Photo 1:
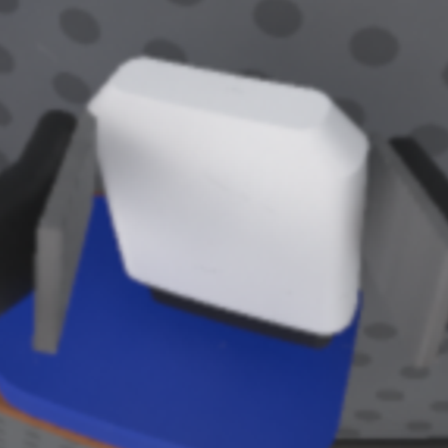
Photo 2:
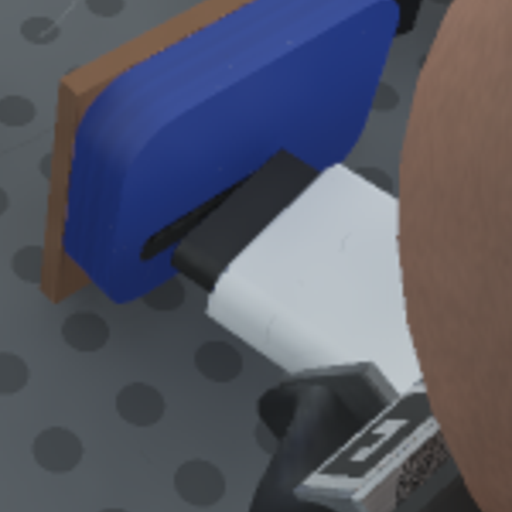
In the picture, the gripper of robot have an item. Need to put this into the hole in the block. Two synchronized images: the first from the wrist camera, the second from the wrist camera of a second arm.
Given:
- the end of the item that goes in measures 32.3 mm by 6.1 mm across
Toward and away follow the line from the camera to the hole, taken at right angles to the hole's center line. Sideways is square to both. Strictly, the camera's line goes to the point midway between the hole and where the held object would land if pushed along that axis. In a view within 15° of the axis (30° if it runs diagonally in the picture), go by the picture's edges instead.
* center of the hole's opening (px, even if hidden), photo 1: [233, 293]
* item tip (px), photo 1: [240, 313]
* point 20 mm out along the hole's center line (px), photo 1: [251, 231]
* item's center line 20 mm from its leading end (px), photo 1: [232, 242]
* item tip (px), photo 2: [228, 204]
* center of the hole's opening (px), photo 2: [217, 205]
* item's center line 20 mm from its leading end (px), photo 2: [336, 276]
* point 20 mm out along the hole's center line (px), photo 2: [305, 289]
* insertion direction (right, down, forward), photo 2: [-0.60, -0.58, 0.55]
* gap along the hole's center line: 3.7 mm
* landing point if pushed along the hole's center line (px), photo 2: [212, 189]
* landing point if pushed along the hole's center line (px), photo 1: [237, 323]
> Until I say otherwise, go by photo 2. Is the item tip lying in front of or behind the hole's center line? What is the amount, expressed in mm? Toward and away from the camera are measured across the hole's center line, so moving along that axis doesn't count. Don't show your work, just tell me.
6.1 mm in front
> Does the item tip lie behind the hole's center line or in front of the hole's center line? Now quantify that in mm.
6.1 mm in front
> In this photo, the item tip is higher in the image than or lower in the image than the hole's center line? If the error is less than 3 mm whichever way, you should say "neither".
neither
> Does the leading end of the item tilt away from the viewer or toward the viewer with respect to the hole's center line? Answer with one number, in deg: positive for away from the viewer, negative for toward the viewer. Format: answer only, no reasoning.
-8
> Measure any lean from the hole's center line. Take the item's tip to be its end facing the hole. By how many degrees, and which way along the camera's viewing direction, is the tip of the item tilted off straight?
8° toward the camera
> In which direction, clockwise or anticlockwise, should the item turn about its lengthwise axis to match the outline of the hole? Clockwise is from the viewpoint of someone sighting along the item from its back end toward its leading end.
anticlockwise
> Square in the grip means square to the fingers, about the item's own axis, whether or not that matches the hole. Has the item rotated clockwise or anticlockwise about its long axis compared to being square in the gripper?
clockwise
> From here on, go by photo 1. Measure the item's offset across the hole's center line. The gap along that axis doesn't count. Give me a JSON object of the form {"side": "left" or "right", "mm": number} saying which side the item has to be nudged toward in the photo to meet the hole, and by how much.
{"side": "left", "mm": 2.2}
